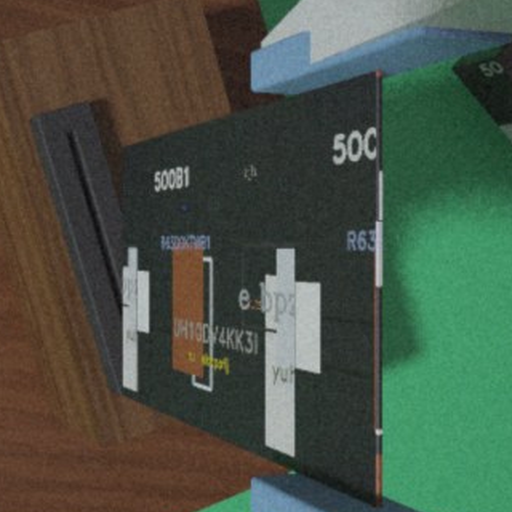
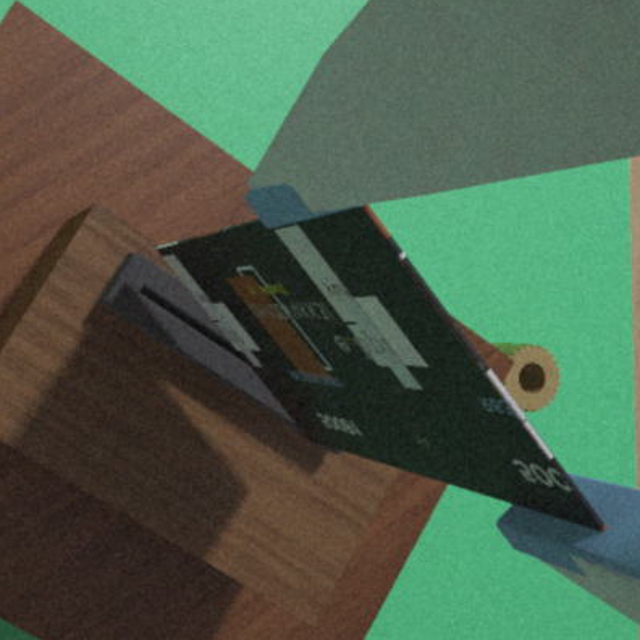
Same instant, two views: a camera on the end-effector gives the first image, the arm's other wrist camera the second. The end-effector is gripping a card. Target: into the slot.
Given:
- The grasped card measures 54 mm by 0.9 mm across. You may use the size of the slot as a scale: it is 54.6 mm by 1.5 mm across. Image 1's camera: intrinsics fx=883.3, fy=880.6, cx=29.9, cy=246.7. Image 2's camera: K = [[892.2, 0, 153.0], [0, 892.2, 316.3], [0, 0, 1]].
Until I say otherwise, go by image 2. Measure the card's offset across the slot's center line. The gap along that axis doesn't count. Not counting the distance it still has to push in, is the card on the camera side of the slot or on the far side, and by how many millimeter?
On the camera side, 4.5 mm.
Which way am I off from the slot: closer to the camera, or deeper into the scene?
Closer to the camera.
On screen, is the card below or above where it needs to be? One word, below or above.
above
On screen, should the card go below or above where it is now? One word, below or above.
below
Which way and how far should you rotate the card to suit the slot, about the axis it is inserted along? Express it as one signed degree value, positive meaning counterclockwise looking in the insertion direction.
+17°
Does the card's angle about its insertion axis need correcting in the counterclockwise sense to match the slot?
Yes.
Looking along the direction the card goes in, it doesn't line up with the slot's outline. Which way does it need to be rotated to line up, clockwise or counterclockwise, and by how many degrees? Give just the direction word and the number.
counterclockwise 17
